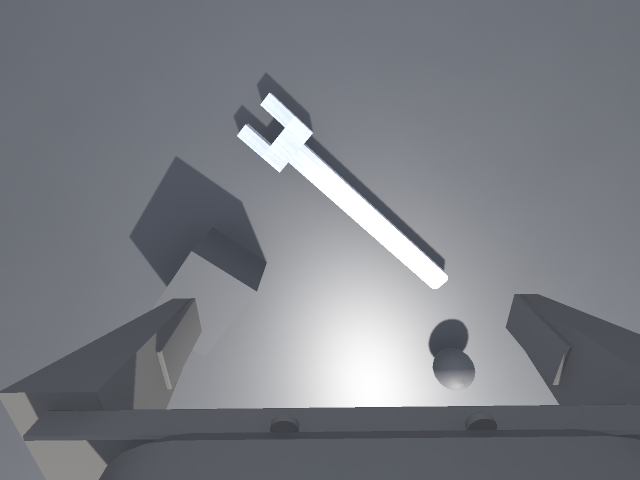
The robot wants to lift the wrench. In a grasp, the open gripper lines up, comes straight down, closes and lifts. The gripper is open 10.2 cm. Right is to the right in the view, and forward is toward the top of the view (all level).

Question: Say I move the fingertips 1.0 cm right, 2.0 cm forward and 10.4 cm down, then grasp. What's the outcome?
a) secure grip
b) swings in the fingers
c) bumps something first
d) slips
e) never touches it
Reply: e

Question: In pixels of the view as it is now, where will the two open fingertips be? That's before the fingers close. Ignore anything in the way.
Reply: (271, 182) and (440, 180)

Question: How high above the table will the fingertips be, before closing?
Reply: 1.3 cm
